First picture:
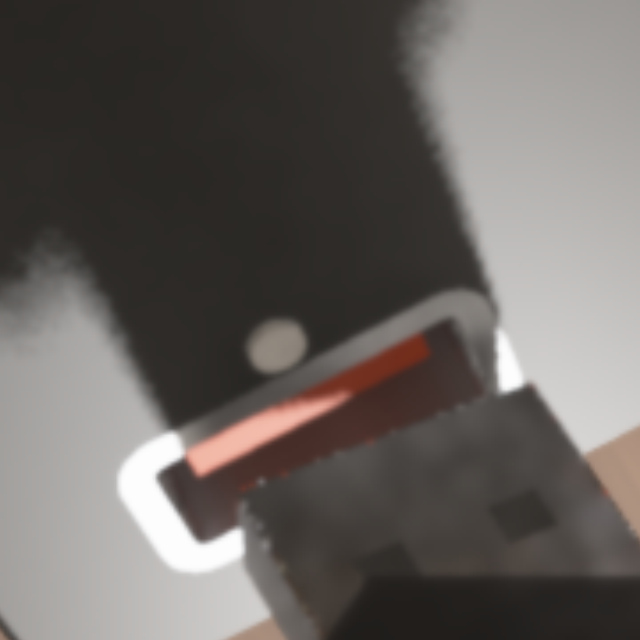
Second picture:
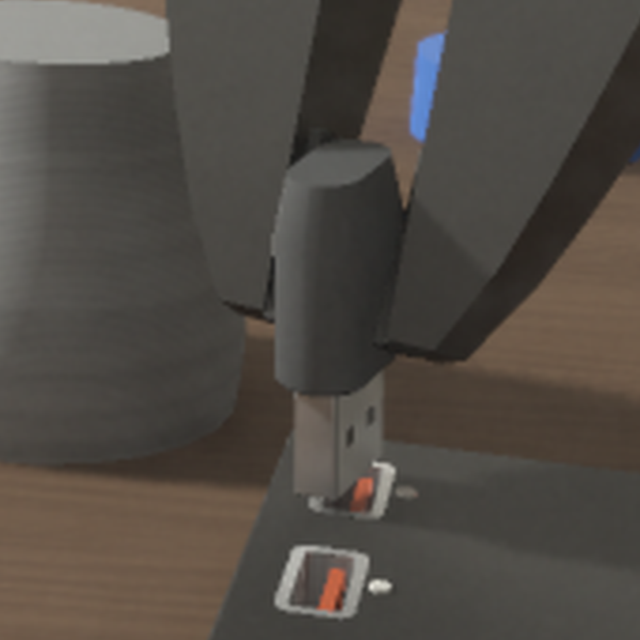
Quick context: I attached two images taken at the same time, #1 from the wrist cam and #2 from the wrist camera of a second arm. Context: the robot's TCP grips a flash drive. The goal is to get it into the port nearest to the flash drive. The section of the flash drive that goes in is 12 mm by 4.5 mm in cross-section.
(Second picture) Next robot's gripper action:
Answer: Tilt the flash drive's back end 4.8° to the right and 4.1° away from the viewer, pivoting on its tip. Roll it 16.1° anticlockwise, as seen from its back end. Move the flash drive 1.5 mm to the right and 1.3 mm away from the viewer. Then guide it straight in.
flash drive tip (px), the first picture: (385, 471)
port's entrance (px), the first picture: (323, 433)
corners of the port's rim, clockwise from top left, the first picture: (147, 471), (456, 310), (493, 397), (198, 550)
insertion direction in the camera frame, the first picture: [-0.38, -0.78, 0.49]
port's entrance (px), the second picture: (353, 487)
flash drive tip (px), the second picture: (339, 474)
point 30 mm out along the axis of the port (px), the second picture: (380, 202)
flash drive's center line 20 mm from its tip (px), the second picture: (339, 289)
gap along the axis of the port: 1.8 mm
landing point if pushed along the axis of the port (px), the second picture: (338, 490)
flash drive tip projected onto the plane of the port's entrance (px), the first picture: (368, 438)
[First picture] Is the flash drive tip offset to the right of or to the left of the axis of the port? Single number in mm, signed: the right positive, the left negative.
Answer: 1.4
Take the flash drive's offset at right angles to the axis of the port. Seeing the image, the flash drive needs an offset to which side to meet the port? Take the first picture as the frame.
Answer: The left
